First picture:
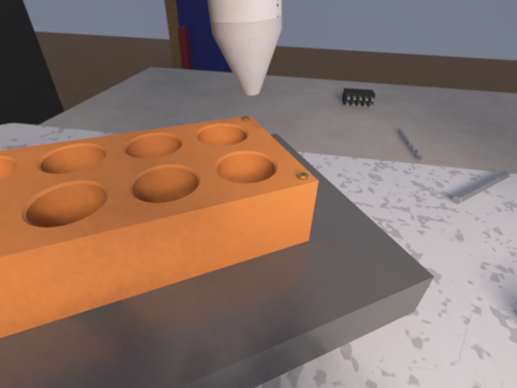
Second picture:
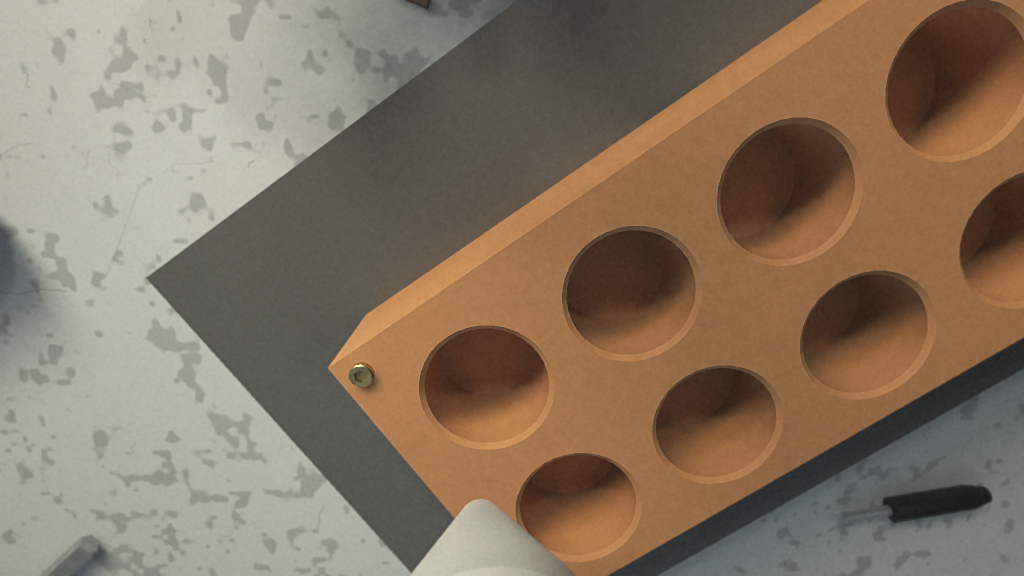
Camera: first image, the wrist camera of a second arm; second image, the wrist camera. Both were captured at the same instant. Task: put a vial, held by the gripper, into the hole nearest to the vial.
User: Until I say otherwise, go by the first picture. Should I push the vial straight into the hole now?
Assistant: Not yet. Swing the vial's tail end 4.9° right, pivoting on its leading end. Move the vial 3 mm left and 8 mm to the near side. Then guide it straight in.
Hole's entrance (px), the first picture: (246, 165)
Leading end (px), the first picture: (251, 92)
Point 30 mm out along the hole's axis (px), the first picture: (246, 106)
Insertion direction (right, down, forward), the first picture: [-0.03, 0.81, 0.58]
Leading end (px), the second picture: (480, 516)
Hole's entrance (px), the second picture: (486, 389)
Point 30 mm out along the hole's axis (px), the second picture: (483, 462)
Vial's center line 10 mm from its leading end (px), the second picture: (483, 554)
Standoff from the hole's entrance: 34 mm
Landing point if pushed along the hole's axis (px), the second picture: (484, 423)
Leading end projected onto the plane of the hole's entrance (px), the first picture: (251, 157)
